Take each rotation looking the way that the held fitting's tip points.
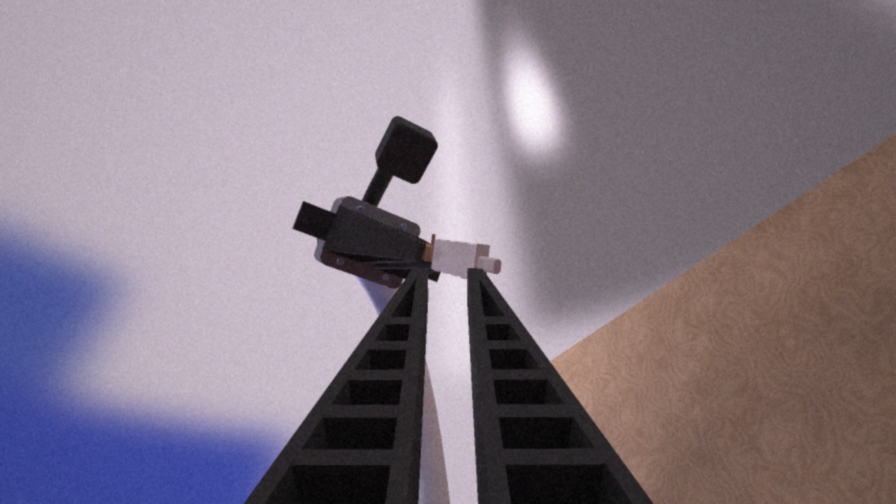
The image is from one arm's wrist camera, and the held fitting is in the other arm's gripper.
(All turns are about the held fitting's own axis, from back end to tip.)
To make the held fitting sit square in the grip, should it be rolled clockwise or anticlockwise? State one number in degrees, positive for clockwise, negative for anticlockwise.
-14
